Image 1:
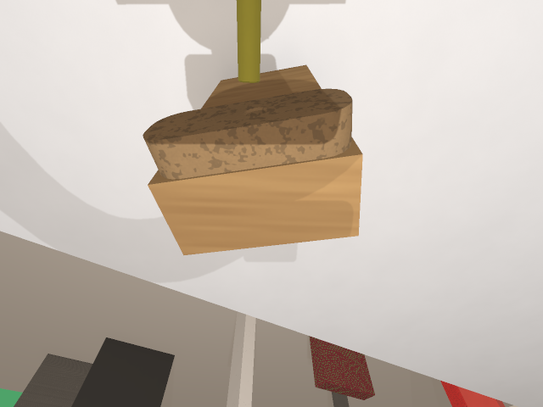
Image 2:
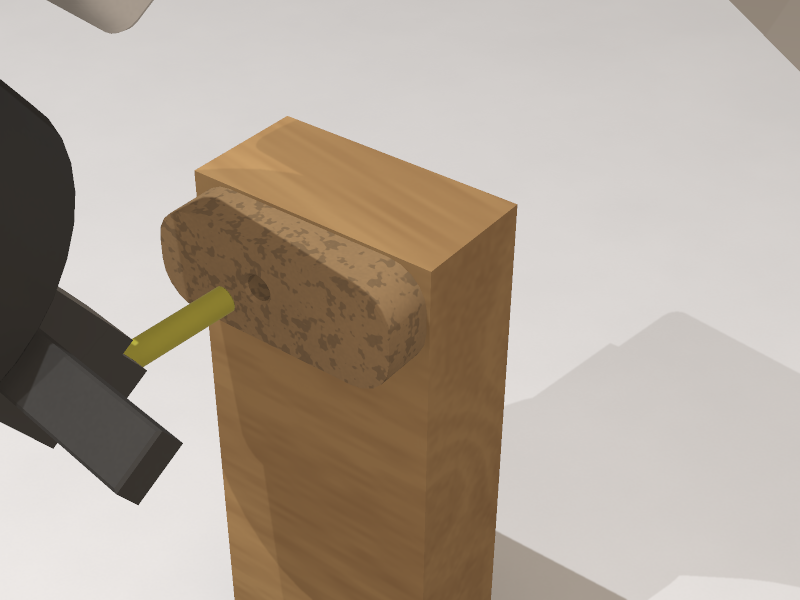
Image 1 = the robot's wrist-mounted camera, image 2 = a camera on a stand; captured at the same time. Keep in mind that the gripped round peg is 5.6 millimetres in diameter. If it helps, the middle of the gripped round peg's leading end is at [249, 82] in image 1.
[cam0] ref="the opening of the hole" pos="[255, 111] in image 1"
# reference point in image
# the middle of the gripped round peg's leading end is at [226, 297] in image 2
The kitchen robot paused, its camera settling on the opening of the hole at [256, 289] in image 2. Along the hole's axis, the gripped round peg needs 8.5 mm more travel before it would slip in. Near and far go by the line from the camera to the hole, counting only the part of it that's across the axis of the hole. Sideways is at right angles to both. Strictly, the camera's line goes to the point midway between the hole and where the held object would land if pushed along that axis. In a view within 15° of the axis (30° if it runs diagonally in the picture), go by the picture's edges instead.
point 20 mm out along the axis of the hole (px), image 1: [239, 28]
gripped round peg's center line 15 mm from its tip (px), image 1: [248, 10]
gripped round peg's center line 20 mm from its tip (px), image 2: [142, 350]
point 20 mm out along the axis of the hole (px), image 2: [186, 338]
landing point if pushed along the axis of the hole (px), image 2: [255, 277]
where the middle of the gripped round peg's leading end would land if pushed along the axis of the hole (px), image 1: [255, 114]
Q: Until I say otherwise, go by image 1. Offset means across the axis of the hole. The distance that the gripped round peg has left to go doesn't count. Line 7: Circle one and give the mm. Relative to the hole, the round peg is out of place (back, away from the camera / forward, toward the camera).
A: Forward, toward the camera, 2.8 mm
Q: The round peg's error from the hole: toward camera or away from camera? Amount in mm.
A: Toward camera, 2.8 mm.
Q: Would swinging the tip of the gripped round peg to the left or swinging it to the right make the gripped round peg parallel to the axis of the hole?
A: right
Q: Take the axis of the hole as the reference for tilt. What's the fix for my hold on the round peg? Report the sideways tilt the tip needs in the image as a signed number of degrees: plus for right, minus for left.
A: 12°
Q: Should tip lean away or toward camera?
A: away
